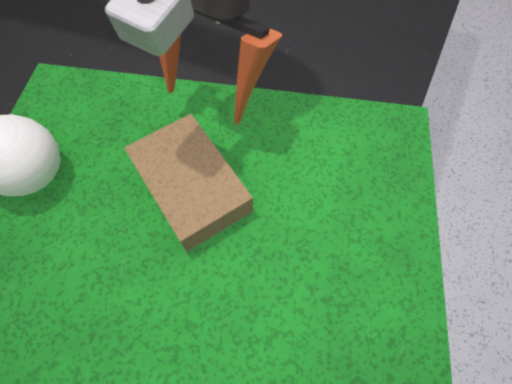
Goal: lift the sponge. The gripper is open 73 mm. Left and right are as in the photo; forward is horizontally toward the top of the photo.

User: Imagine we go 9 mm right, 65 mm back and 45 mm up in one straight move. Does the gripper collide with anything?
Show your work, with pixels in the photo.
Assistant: Path of the gripper's tip: (203, 107) to (202, 136)
Height above the table: 31 mm to 76 mm
Nothing is in the way.
Answer: No.
